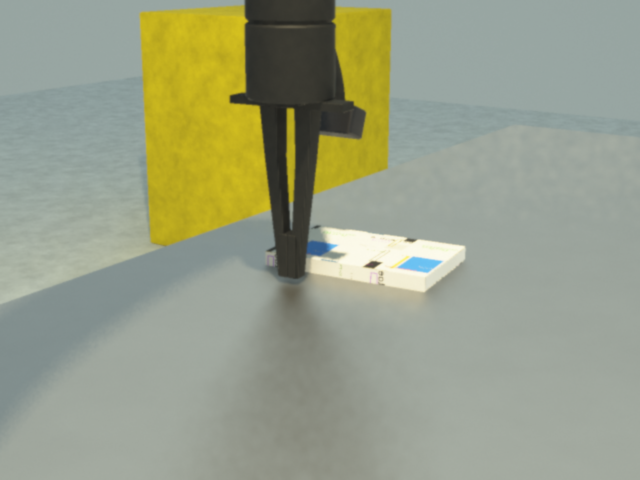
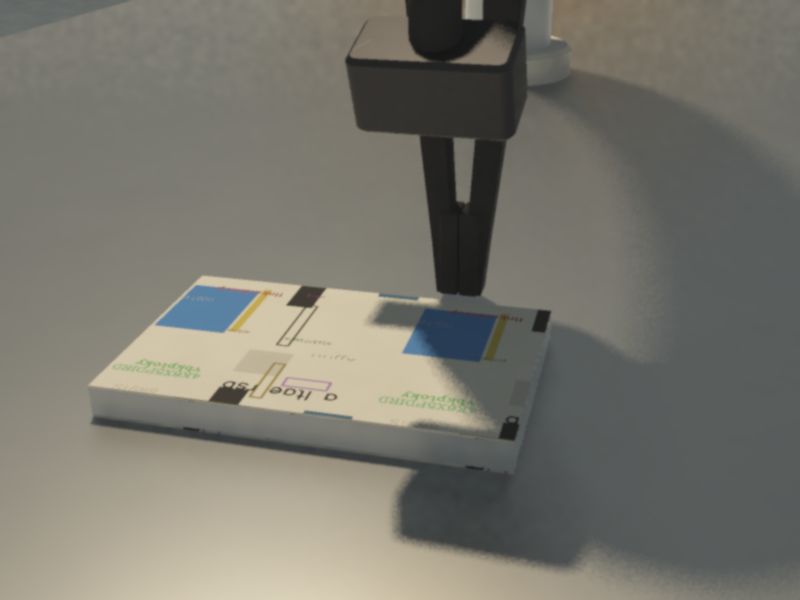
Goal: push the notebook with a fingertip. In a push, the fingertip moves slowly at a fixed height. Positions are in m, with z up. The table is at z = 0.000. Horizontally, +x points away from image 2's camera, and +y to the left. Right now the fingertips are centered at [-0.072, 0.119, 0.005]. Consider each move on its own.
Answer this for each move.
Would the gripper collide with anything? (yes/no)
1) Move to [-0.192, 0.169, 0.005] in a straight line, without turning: yes
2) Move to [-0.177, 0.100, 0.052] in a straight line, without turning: no
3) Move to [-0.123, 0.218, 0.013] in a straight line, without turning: yes
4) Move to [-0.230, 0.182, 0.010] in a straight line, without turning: yes
